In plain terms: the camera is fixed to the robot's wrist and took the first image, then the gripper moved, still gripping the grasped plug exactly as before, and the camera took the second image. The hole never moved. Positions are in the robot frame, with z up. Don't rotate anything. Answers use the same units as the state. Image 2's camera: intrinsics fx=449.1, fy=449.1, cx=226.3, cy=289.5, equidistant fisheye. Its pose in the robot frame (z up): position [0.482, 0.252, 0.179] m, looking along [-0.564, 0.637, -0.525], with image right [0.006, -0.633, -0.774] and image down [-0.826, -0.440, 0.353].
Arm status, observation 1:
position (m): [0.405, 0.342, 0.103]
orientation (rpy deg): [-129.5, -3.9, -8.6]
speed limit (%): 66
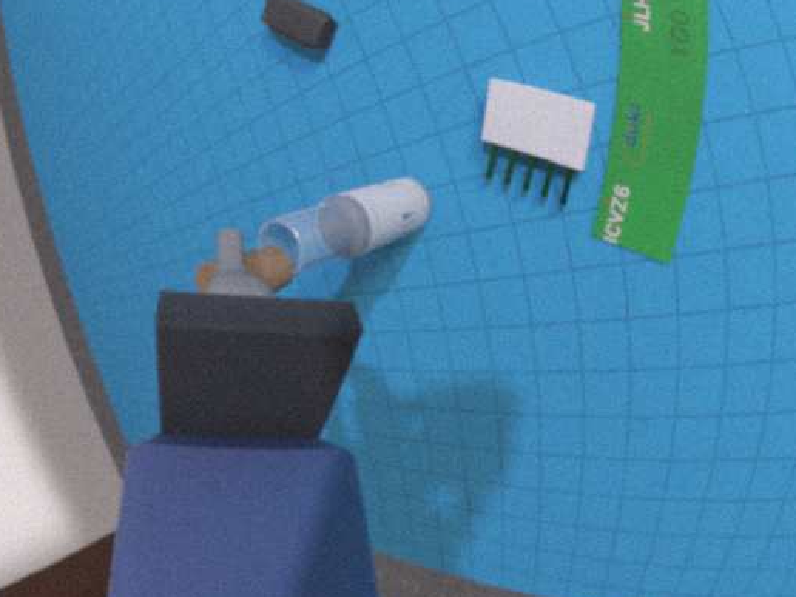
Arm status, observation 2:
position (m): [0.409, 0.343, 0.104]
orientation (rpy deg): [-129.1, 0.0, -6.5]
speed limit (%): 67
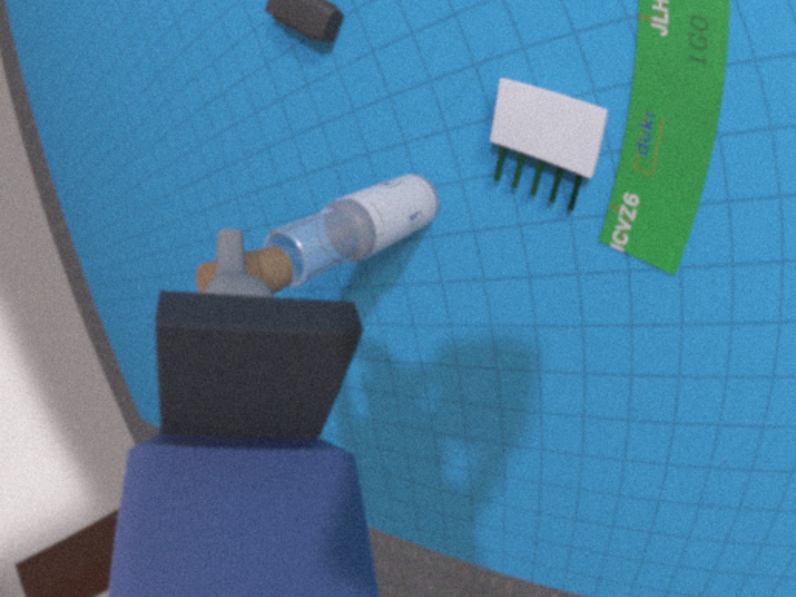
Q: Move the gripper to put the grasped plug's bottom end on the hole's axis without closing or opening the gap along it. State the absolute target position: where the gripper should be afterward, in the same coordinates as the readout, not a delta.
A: [0.411, 0.343, 0.104]
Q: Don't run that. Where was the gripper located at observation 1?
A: [0.405, 0.342, 0.103]
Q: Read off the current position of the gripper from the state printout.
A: [0.409, 0.343, 0.104]
